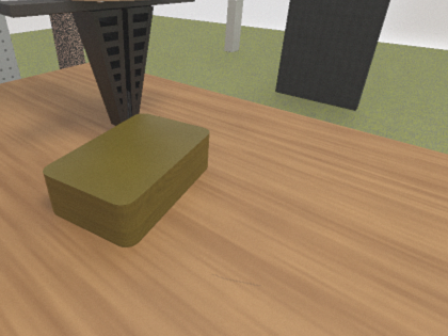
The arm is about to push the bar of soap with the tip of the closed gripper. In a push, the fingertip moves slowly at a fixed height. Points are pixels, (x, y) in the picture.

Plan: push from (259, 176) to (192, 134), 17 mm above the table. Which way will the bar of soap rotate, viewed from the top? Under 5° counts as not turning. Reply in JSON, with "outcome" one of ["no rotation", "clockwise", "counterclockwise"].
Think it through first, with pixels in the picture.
In the picture, it goes mostly left.
The center of mass is at (136, 167). Projected to the push's height, it's at (135, 158).
The push's line passes above the center of mass.
Pushing left, above the center of mass, turns it counterclockwise.
Answer: {"outcome": "counterclockwise"}
